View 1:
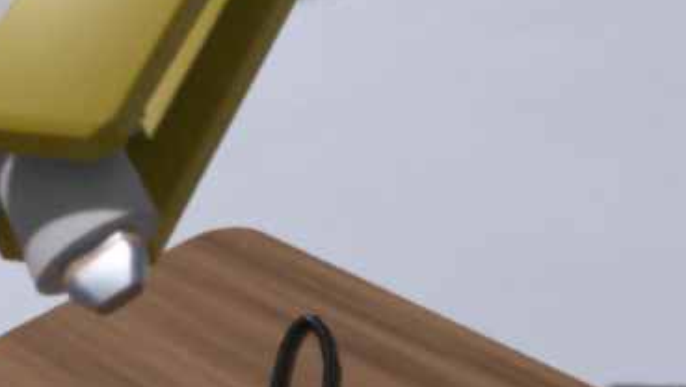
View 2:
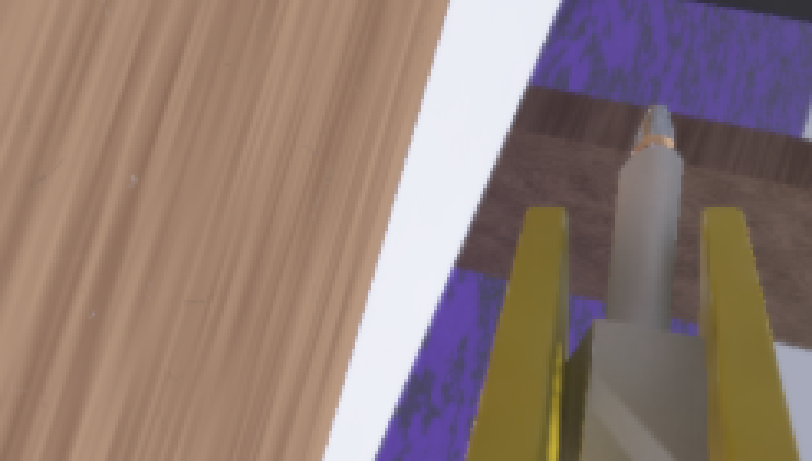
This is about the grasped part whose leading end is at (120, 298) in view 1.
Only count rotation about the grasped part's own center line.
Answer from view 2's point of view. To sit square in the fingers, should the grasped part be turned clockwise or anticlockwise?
Anticlockwise
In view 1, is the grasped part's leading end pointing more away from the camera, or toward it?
Toward
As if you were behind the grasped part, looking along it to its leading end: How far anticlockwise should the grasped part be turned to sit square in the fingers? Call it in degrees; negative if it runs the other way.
+14.5
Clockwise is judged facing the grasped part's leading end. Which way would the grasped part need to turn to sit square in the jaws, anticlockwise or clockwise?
Clockwise
